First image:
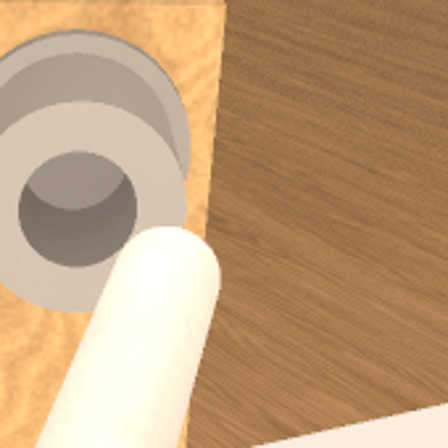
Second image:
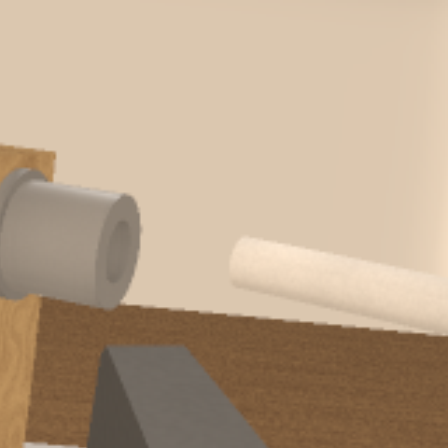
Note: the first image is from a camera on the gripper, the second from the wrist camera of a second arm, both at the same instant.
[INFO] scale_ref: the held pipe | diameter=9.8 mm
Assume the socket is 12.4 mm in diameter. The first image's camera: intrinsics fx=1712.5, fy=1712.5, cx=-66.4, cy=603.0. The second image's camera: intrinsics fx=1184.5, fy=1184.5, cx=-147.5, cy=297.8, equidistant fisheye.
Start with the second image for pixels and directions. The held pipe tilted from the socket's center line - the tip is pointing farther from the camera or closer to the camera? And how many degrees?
10° farther
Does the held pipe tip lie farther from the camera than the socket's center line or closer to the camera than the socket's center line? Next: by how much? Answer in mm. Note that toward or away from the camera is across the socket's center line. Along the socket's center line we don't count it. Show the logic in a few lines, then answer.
The second image: tip at (241, 262), socket at (118, 252)
The first image: tip at (166, 278), socket at (77, 210)
Let g be the gap along the axis, d the offset away from the second image's camera, and s the offset downward in the second image
s ≈ -2.3 mm
In the second image it looks 23.6 mm out along the axis: 0.93 g + 0.36 d = 23.6
In the first image it looks 7.7 mm across the axis (right is positive): 0.96 d - 0.27 s = 7.7
Solving: g = 22.5 mm, d = 7.4 mm
Answer: 7.4 mm farther
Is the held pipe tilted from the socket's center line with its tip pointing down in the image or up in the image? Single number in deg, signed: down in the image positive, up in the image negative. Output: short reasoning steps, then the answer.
Tip at (241, 262)
30 mm back along its center line: (385, 293)
If it were straight, that would be at (393, 290)
The difference has a component of 3.9 px down in the image
At about 5.56 px/mm, that's 3.9 / 5.56 = 0.7 mm
Its back end leans asin(0.7 / 30) = 1° that way, so its tip points up in the image
Answer: -1
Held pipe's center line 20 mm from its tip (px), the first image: (137, 360)
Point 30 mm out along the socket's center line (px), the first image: (84, 318)
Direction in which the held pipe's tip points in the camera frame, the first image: [0.23, -0.50, 0.84]
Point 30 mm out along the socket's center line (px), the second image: (267, 279)
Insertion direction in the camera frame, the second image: [-0.82, -0.18, 0.55]
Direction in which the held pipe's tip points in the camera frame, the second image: [-0.70, -0.20, 0.69]
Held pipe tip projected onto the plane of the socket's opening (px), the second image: (133, 242)
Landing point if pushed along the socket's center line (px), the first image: (152, 201)
